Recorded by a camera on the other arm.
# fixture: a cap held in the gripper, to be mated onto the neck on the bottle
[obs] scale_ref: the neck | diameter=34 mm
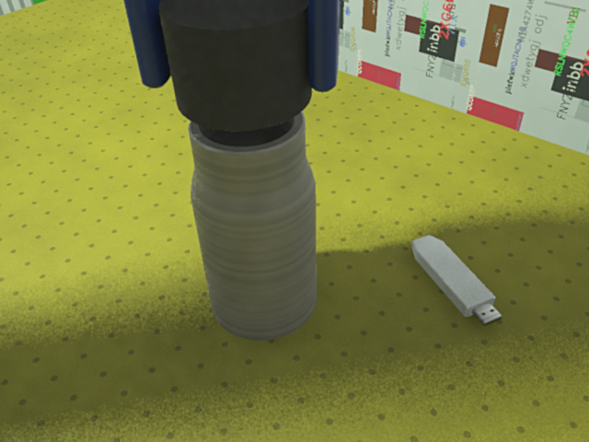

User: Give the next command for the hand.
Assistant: It's lined up and straight, so guide it straight on.
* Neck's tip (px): (246, 120)
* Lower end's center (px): (244, 95)
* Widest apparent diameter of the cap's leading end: 135 px
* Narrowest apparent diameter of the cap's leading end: 65 px
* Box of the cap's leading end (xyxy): [176, 65, 311, 131]
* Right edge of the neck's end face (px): (302, 115)
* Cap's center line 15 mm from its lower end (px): (239, 44)
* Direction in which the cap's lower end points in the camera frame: [0.03, 0.76, 0.65]
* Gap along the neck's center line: 7.9 mm
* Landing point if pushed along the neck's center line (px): (246, 120)
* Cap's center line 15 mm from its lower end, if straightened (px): (239, 44)
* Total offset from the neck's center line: 0.1 mm
